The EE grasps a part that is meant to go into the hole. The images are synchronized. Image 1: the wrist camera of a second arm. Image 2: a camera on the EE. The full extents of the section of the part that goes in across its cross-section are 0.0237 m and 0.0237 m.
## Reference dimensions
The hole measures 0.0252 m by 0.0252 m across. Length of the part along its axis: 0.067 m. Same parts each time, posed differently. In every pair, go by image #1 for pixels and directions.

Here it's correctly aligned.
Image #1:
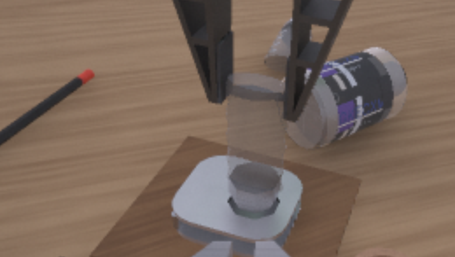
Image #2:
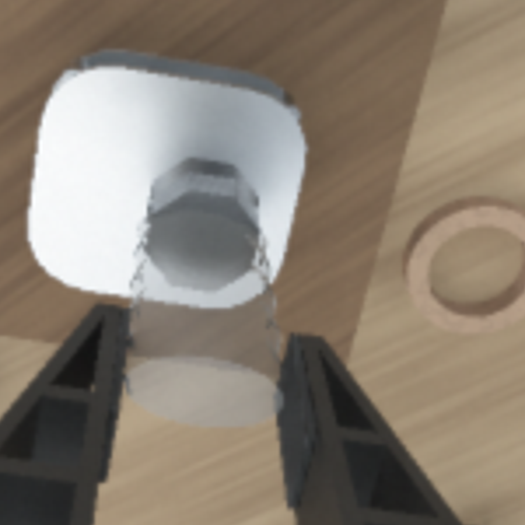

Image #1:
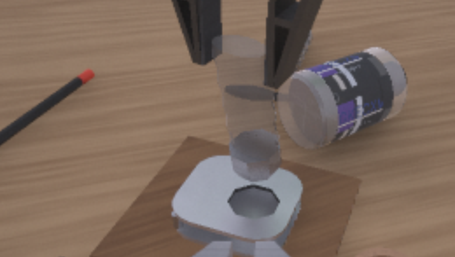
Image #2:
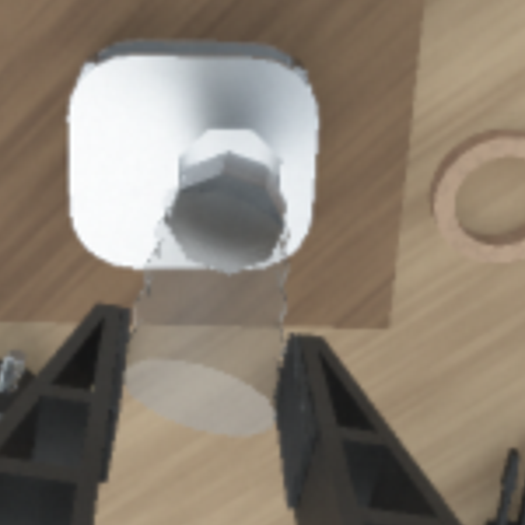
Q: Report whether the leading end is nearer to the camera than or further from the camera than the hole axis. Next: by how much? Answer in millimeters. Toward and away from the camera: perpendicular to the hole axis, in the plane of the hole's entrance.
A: Further, 4.8 mm
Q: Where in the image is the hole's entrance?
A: (253, 201)

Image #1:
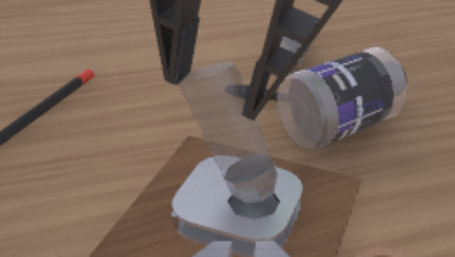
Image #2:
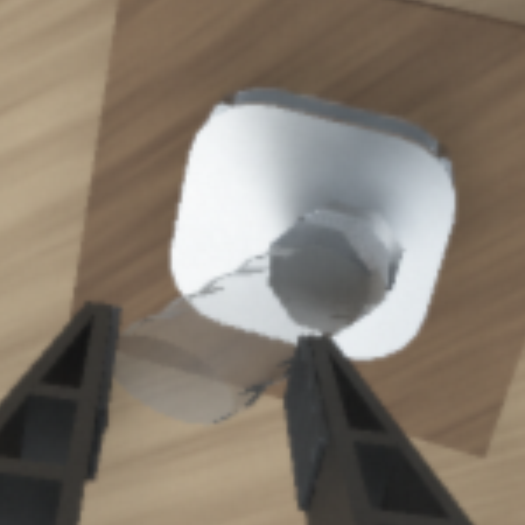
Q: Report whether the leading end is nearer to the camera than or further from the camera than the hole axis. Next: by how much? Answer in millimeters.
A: Further, 1.9 mm
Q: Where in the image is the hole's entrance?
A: (253, 201)

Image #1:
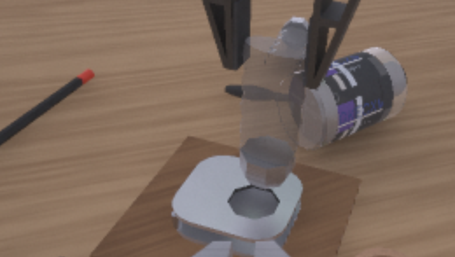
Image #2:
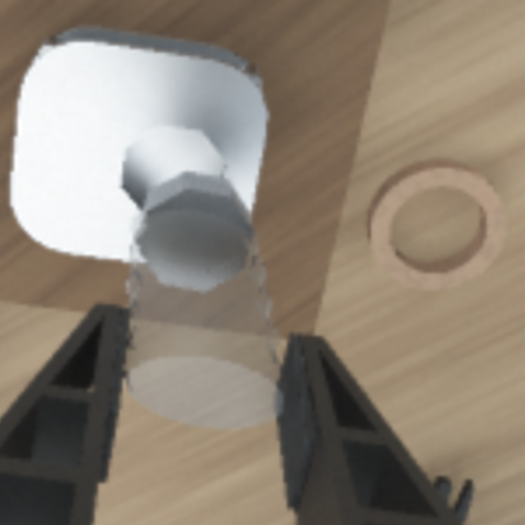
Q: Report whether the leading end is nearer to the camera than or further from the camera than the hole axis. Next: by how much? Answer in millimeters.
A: Nearer, 1.7 mm
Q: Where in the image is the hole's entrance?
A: (253, 201)

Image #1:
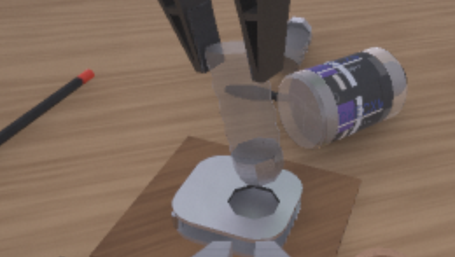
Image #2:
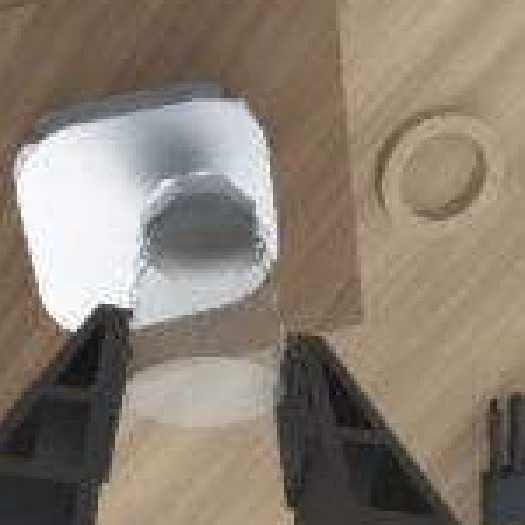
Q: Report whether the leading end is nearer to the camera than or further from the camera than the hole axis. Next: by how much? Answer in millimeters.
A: Further, 7.2 mm
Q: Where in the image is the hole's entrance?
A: (253, 201)

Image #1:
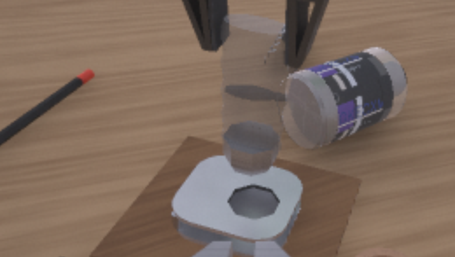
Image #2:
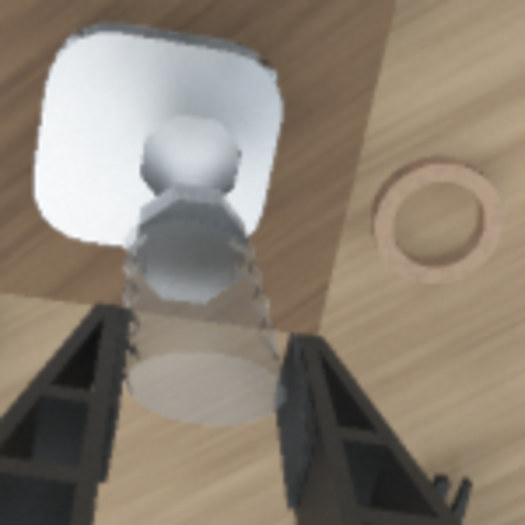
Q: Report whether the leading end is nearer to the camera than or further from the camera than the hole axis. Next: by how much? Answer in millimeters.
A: Nearer, 4.5 mm
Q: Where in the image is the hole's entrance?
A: (253, 201)
